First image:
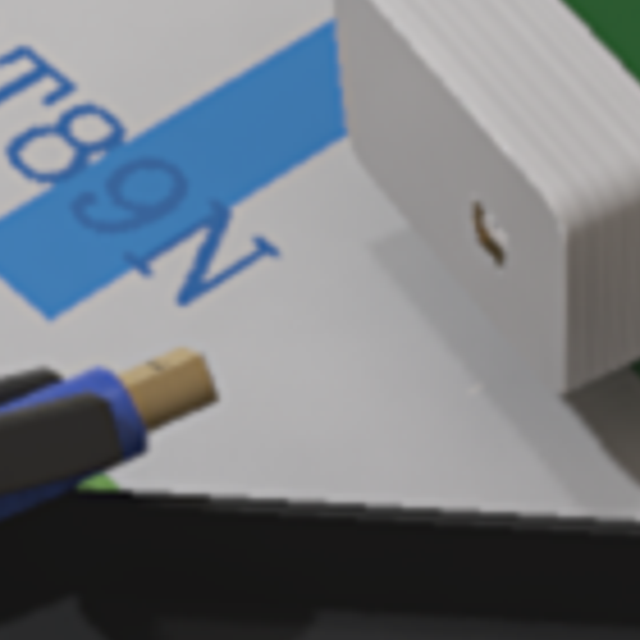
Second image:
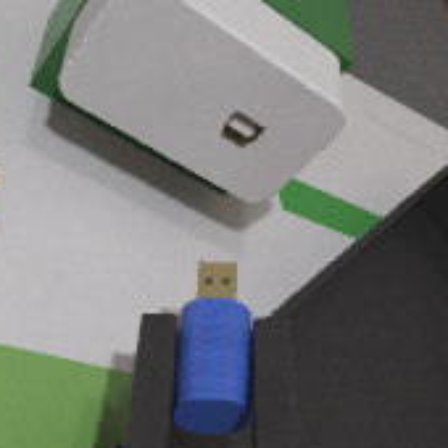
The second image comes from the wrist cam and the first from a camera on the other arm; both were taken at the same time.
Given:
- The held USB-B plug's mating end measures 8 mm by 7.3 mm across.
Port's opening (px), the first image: (489, 236)
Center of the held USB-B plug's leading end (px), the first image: (203, 373)
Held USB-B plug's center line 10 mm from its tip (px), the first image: (138, 402)
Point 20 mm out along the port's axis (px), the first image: (368, 289)
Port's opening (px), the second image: (241, 130)
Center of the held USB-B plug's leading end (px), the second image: (217, 273)
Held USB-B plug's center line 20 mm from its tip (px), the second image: (214, 347)
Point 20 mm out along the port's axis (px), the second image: (240, 184)
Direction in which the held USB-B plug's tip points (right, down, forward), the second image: [0.01, -0.77, 0.64]
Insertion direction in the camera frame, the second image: [0.01, -0.77, 0.64]
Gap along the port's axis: 45.4 mm
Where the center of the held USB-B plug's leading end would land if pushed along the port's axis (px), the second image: (222, 138)
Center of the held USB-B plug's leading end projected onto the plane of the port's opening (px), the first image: (482, 250)
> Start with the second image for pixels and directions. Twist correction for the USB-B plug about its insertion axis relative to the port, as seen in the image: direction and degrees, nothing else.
clockwise 34°
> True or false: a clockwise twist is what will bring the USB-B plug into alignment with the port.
True
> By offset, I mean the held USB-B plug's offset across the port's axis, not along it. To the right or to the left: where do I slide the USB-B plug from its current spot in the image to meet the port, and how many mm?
To the right, 4.6 mm
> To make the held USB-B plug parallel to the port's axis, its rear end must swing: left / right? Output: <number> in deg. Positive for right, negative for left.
0
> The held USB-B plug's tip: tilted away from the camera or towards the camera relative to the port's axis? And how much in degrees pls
0°
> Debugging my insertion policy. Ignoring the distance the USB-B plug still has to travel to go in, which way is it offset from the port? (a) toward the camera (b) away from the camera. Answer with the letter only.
b
